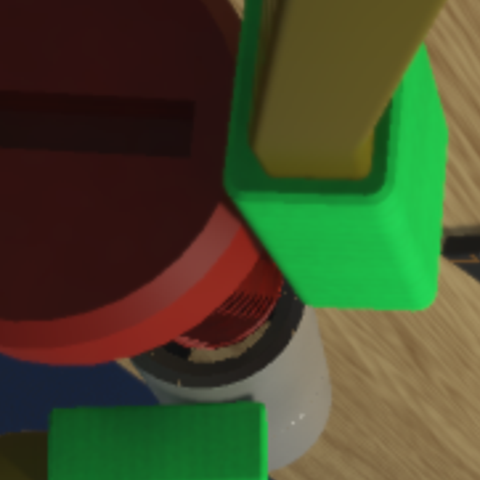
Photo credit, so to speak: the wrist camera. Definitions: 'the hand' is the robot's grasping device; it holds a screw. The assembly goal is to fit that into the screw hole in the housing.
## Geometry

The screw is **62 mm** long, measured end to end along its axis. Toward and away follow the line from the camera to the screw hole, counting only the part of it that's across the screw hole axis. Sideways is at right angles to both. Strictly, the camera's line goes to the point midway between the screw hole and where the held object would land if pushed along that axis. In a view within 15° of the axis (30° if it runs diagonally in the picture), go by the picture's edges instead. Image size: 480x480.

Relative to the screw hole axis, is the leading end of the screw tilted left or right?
right
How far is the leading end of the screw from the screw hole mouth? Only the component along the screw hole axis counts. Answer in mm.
21.2 mm
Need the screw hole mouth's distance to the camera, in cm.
19.7 cm
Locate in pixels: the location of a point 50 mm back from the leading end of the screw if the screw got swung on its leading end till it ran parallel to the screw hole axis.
(131, 92)
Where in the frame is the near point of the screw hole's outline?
(233, 351)
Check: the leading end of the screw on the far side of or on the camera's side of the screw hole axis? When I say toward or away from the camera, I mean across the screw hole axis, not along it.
camera's side
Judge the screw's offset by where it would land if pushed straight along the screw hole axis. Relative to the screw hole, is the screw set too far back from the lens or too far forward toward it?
Too far forward toward the lens, 5.2 mm.
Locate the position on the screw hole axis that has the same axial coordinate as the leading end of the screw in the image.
(181, 235)
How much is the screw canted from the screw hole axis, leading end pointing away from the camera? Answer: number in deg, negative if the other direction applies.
4.3
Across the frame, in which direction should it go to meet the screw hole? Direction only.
left
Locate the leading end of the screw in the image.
(209, 275)
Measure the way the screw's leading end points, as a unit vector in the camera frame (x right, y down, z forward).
[0.00, 0.20, 0.98]
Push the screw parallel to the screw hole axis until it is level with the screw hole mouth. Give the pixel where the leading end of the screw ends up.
(231, 325)
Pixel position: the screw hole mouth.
(206, 289)
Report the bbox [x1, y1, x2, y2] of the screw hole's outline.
[135, 223, 276, 358]
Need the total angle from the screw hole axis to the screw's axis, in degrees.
7.3 degrees
